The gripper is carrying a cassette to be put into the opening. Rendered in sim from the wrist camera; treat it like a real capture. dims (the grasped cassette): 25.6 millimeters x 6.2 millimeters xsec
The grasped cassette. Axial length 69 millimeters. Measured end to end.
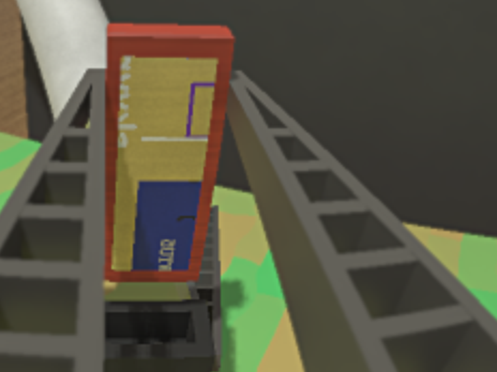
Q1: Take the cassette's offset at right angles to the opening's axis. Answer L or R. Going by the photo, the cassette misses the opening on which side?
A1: R
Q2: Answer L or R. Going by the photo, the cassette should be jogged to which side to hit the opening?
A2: L
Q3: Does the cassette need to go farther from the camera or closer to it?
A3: Closer to the camera, by 9 mm.
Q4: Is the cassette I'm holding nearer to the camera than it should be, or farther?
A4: It's farther than it should be.
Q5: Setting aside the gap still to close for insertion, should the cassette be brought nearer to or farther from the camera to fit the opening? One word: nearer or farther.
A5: nearer
